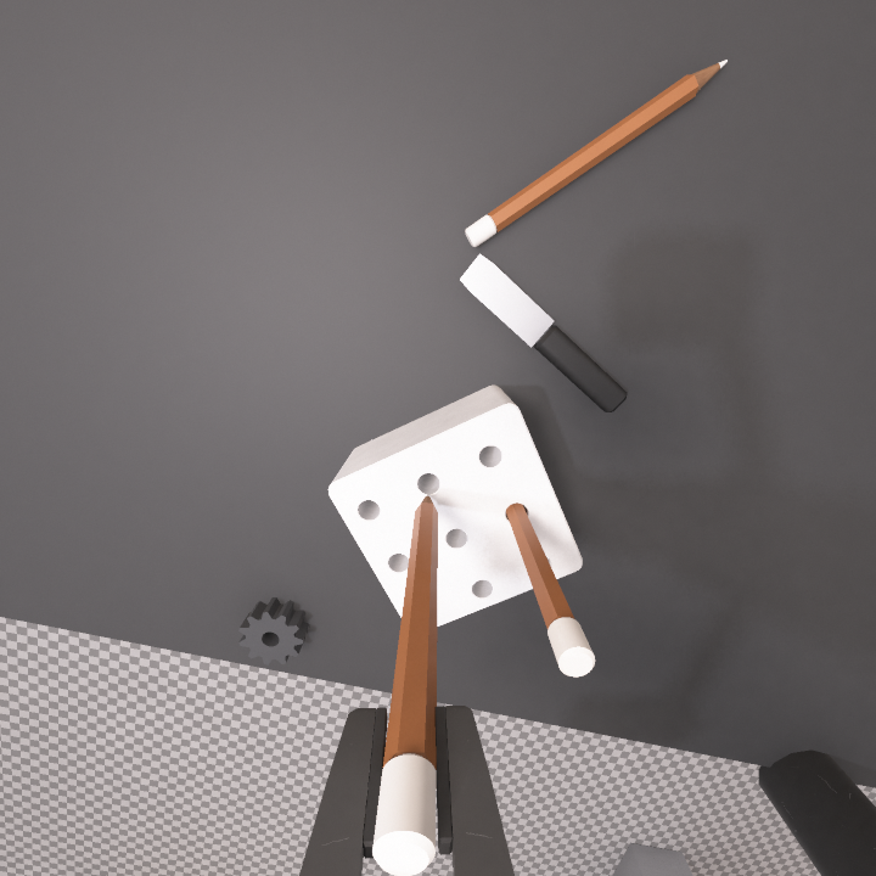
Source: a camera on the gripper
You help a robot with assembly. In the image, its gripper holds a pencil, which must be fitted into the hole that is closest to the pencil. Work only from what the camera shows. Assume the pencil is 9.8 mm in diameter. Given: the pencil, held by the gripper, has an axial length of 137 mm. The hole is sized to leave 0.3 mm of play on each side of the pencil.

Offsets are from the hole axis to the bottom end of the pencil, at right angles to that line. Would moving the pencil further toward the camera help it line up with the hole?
Yes
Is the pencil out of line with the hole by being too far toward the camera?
No
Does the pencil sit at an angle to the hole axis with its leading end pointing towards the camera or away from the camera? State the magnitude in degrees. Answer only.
towards, 1°
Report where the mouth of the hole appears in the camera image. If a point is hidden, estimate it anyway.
(428, 484)
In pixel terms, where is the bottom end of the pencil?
(427, 495)
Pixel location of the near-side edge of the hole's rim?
(429, 473)
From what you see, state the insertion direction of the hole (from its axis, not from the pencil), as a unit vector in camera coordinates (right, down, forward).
[-0.01, -0.29, 0.96]
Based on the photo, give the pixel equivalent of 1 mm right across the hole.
2.2
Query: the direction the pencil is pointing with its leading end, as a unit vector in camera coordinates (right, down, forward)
[-0.01, -0.31, 0.95]
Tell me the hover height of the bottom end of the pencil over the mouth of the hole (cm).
0.13 cm
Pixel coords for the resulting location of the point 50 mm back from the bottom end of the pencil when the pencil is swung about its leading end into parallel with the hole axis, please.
(424, 551)
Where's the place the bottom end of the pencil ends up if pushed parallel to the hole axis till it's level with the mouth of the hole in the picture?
(427, 493)
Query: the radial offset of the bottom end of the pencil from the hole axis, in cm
0.48 cm
